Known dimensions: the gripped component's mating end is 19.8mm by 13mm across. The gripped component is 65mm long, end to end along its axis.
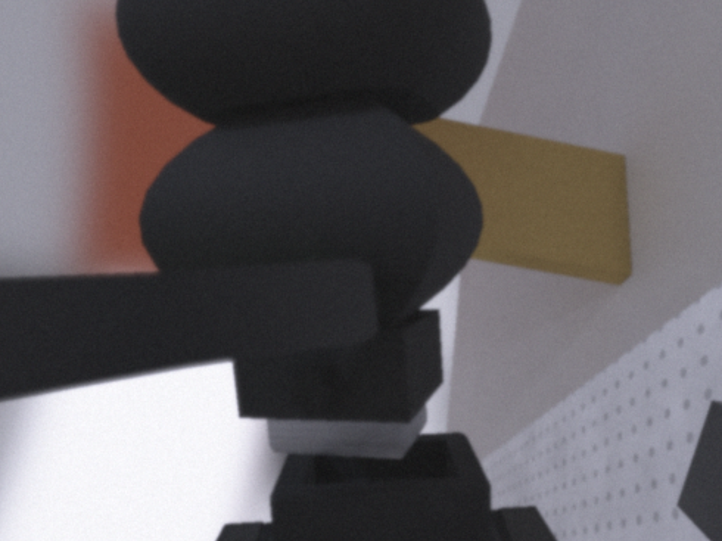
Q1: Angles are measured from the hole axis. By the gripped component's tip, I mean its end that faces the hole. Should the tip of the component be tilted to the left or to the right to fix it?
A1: The tip should be tilted to the left.

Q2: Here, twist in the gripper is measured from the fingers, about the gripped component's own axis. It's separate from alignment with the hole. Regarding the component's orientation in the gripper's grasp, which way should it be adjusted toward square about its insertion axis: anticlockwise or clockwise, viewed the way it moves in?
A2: Anticlockwise

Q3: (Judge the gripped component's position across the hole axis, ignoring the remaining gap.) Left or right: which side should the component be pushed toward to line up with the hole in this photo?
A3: right

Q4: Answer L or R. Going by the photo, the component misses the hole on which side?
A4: L

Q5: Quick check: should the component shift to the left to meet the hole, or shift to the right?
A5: It should shift to the right.

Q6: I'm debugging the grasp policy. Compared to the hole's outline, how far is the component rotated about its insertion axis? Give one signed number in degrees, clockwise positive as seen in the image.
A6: 19°

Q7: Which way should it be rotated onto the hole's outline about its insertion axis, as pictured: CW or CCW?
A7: CCW

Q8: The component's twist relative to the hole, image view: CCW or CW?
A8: CW

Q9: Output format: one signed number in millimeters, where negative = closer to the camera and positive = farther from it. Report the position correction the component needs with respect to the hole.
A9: 4.0

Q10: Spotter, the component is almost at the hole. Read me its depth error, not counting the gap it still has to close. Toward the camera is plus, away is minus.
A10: +4.0 mm

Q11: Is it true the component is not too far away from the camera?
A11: Yes
